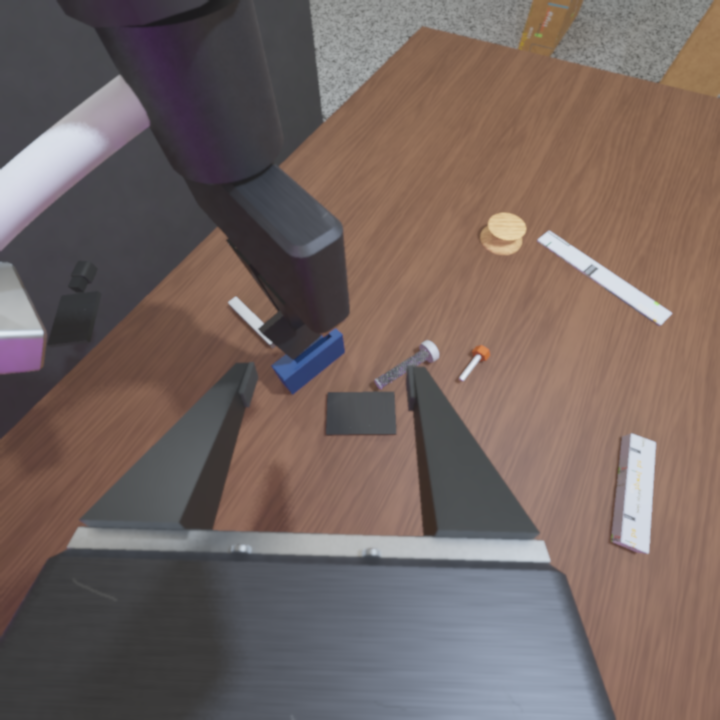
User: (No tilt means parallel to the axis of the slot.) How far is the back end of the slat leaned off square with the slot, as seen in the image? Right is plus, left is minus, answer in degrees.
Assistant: -10°
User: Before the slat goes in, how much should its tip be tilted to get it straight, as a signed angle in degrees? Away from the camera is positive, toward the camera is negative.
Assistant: -6°
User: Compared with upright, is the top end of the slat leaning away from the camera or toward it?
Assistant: toward
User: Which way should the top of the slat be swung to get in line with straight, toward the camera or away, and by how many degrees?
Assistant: Away from the camera, 6°
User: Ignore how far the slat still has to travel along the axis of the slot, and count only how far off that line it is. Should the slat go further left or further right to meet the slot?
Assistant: right
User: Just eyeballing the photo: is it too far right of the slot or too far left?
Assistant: It's too far left.
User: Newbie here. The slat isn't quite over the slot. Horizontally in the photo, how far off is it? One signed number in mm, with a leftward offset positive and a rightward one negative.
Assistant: +2.2 mm
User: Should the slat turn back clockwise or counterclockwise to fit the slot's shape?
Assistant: counterclockwise
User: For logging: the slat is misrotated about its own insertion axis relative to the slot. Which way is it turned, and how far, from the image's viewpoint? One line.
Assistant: clockwise 2 degrees
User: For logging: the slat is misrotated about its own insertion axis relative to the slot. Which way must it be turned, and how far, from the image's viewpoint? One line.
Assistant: counterclockwise 2 degrees
